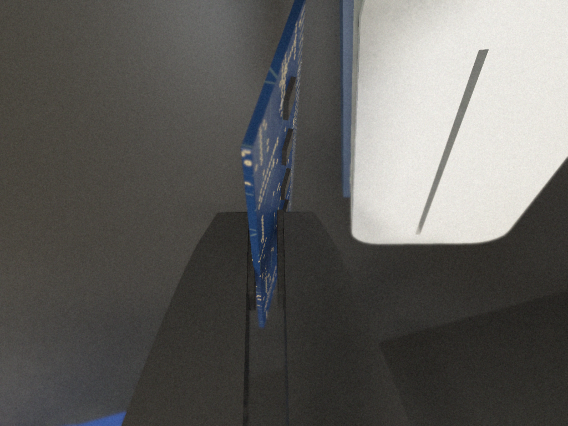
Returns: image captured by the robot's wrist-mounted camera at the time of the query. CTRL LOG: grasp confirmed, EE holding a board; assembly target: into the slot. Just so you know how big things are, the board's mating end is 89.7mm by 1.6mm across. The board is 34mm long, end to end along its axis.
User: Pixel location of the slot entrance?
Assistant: (440, 171)

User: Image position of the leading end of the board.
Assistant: (292, 153)

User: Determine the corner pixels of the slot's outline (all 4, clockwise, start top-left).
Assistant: (476, 57), (486, 56), (420, 232), (415, 232)

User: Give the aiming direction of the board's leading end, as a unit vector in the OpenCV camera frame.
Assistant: [0.24, -0.85, 0.48]

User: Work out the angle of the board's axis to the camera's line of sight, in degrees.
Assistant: 54°

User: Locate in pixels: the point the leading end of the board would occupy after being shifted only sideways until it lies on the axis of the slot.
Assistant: (442, 184)

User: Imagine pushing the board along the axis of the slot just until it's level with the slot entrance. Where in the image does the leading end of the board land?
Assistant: (292, 139)

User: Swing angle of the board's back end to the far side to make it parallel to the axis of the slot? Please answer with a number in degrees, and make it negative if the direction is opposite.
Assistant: 5

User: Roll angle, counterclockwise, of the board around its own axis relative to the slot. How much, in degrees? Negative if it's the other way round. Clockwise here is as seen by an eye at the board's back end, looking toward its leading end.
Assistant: -8

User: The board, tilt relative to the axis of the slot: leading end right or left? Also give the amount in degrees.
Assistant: right, 11°

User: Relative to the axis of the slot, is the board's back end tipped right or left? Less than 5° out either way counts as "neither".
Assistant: left

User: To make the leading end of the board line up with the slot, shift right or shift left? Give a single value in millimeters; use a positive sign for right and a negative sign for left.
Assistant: 39.2

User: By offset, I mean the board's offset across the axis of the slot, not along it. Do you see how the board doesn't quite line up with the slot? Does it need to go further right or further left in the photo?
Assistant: It needs to go further right.

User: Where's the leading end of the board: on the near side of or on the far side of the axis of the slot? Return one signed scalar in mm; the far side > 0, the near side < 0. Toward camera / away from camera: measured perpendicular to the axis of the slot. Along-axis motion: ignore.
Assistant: -21.3

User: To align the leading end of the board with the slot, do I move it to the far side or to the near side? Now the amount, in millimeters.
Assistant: far side, 21.3 mm

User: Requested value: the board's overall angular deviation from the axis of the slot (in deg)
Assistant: 12°
